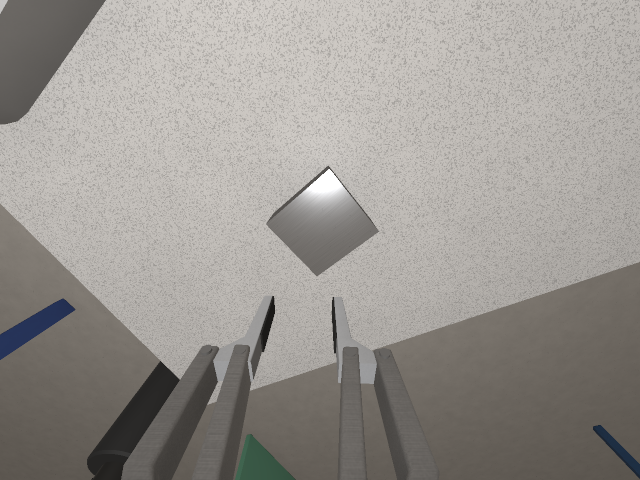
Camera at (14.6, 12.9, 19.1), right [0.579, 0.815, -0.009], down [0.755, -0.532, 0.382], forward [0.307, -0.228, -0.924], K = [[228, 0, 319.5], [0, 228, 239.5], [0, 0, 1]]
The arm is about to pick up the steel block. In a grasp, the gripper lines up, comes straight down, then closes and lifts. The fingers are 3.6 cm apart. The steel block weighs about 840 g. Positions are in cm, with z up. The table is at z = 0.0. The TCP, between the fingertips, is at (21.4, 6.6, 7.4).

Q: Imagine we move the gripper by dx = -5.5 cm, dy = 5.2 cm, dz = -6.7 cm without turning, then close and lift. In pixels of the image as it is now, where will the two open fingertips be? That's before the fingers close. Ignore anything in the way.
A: (297, 168) and (344, 169)

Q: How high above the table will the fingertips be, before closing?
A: 0.7 cm

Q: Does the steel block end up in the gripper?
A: No
